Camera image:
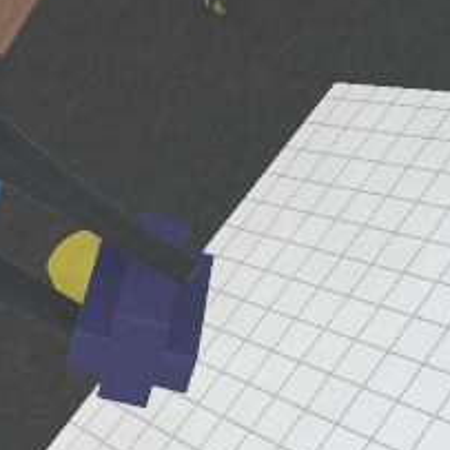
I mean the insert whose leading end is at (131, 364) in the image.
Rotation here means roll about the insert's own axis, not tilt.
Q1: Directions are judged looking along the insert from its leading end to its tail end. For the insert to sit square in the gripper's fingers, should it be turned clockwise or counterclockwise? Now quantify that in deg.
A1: 5 degrees clockwise

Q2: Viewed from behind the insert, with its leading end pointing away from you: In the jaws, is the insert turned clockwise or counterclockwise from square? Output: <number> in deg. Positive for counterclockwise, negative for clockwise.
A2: -5

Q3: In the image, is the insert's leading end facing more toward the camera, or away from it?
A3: Toward
